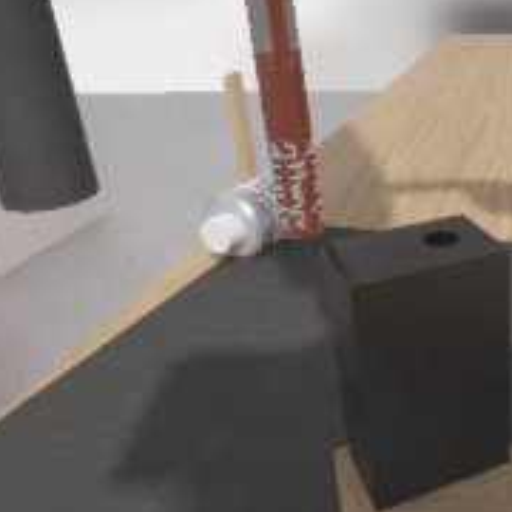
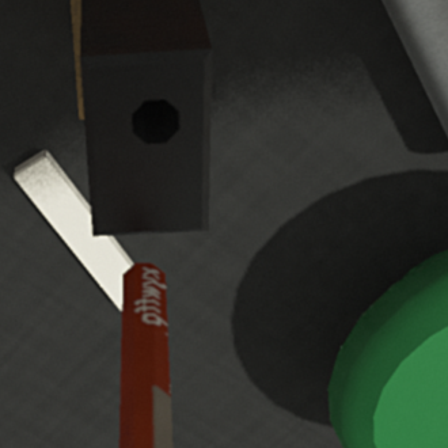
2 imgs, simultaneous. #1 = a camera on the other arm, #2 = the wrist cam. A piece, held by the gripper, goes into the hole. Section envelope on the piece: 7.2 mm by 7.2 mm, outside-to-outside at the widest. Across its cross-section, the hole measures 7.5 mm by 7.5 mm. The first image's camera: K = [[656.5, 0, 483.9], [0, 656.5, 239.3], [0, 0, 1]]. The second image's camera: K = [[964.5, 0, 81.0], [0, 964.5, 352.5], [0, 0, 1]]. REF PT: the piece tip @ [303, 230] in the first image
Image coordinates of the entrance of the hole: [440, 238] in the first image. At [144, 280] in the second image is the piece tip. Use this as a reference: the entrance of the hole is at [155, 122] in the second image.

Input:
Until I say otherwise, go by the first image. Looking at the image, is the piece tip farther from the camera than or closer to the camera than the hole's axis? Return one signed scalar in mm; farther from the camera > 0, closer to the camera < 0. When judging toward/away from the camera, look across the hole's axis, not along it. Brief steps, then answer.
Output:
The first image: leading end at [303, 230], hole at [440, 238]
The second image: leading end at [144, 280], hole at [155, 122]
Let g be the gap along the axis, d the offset away from the first image's camera, and s the offset to the right in the first image
s ≈ -25.5 mm
In the first image it looks 2.8 mm out along the axis: 0.92 g + 0.4 d + 0.04 s = 2.8
In the second image it looks -5.1 mm across the axis (right is positive): -0.93 d + 0.37 s = -5.1
Solving: g = 6.2 mm, d = -4.7 mm
Answer: -4.7

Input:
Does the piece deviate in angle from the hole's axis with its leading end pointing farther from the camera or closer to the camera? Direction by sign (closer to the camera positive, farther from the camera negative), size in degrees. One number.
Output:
2
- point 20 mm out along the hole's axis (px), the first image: [435, 140]
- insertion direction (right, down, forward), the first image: [0.02, 0.91, 0.41]
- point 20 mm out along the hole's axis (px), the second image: [163, 184]
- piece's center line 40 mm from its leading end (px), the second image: [146, 446]
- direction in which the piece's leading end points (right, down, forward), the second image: [0.04, -0.62, 0.78]
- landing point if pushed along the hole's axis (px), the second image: [142, 260]
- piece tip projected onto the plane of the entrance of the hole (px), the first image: [307, 261]
